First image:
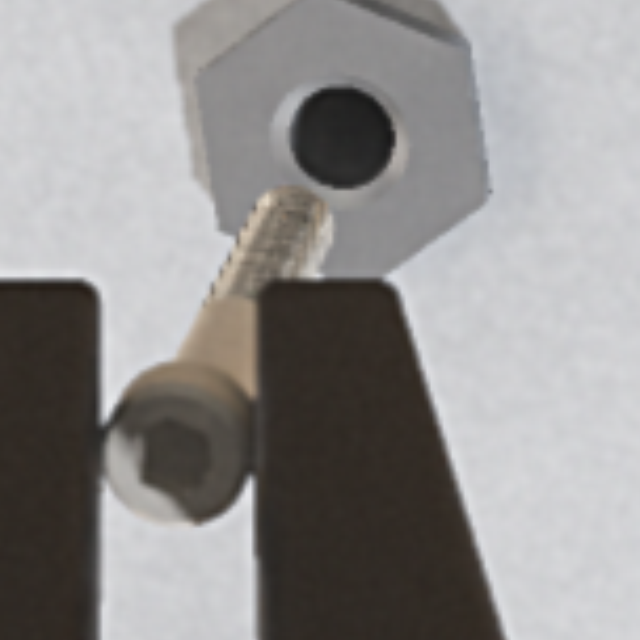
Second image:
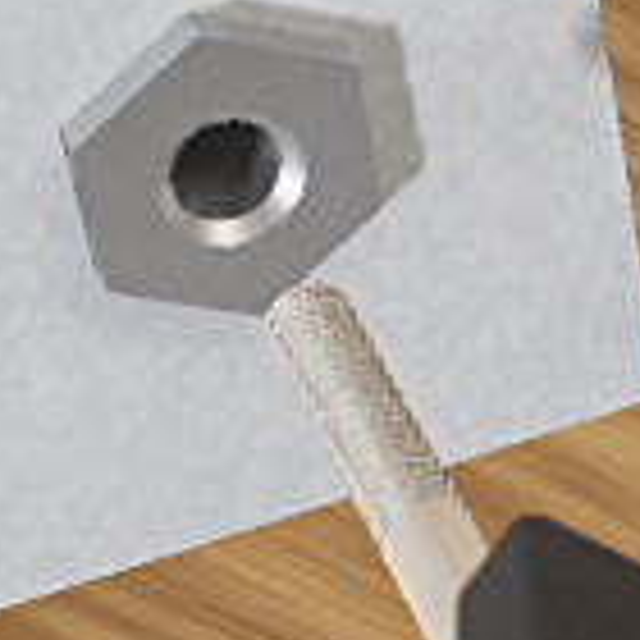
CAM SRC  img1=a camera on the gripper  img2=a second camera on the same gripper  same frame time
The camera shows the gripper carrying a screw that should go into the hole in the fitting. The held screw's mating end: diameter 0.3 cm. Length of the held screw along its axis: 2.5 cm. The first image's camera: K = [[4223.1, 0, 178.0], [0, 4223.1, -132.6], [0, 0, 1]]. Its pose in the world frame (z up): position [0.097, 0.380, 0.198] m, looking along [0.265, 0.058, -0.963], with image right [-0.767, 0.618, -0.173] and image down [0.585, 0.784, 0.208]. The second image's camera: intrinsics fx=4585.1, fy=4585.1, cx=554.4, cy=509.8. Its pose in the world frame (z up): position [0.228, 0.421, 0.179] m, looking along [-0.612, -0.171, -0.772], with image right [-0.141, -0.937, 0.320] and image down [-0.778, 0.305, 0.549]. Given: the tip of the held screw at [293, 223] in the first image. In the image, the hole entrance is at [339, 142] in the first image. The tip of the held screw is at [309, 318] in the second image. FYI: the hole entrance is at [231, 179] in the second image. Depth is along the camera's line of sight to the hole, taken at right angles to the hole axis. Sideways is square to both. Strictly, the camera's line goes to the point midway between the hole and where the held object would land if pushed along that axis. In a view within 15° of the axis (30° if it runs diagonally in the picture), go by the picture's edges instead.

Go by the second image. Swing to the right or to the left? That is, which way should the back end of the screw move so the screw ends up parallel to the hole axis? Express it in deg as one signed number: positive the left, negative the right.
0.0

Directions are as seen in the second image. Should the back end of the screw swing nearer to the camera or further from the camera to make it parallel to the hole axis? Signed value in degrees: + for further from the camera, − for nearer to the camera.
-0.1

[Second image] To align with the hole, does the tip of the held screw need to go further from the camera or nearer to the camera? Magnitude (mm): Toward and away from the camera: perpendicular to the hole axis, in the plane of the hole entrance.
further, 0.4 mm
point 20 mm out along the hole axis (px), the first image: [257, 305]
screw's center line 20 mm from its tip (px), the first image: [198, 409]
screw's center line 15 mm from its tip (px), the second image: [446, 572]
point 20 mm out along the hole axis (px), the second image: [400, 493]
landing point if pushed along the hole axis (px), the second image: [229, 170]
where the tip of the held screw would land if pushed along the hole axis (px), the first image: [331, 147]

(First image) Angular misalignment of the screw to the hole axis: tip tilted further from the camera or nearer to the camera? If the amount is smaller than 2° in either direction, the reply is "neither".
neither
